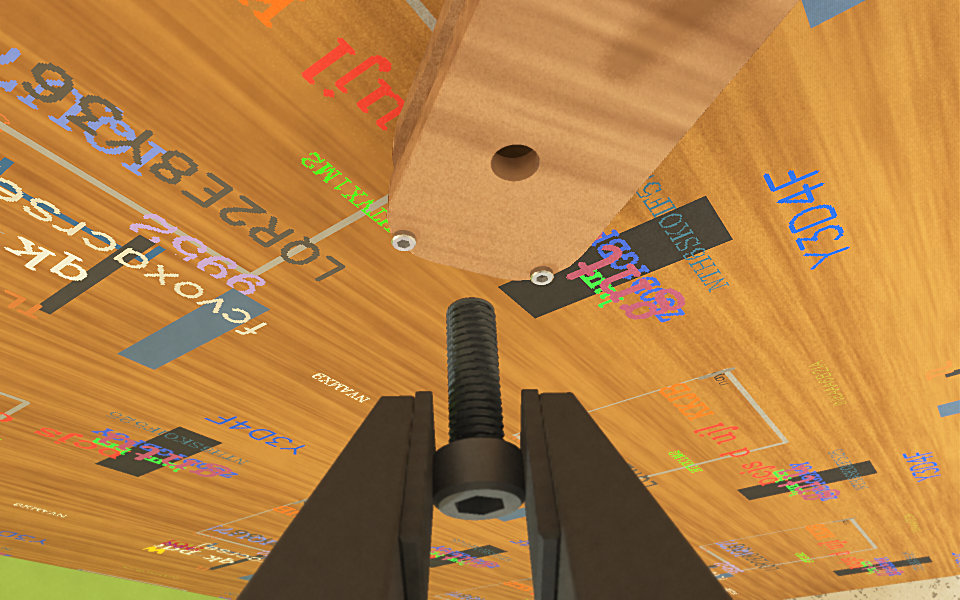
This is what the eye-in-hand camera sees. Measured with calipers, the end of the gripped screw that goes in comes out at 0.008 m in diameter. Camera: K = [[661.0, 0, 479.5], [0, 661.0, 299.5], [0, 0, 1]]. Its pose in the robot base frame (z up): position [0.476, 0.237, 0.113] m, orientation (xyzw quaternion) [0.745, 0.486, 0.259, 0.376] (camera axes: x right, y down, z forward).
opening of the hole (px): (515, 163)
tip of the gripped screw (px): (470, 311)
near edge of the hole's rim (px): (515, 144)
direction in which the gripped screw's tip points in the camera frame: [-0.05, -0.79, 0.61]
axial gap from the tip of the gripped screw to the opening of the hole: 28.6 mm
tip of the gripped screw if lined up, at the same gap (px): (524, 291)
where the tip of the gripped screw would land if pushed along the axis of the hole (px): (468, 184)
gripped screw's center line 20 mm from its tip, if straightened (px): (472, 426)
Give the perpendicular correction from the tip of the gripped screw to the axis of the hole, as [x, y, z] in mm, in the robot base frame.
[-1.3, 9.7, 0.0]
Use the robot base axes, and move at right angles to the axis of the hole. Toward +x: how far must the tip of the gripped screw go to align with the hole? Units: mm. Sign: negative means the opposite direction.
-1.3
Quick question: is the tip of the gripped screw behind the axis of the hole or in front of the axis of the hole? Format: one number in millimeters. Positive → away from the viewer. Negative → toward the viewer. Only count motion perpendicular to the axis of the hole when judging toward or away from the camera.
4.6
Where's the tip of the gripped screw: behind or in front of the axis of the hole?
behind
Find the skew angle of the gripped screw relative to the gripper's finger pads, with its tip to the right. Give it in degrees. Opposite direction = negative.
-2
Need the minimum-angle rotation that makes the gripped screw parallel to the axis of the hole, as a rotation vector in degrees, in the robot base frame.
[2, 1, 0]
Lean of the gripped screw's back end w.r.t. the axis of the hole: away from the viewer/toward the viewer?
toward
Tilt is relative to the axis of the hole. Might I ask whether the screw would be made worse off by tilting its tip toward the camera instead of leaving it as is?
No
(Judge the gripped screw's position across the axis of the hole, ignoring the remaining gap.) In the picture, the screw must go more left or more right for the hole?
More right
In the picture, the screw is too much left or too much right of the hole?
Too much left
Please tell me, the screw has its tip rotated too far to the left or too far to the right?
Too far to the left.
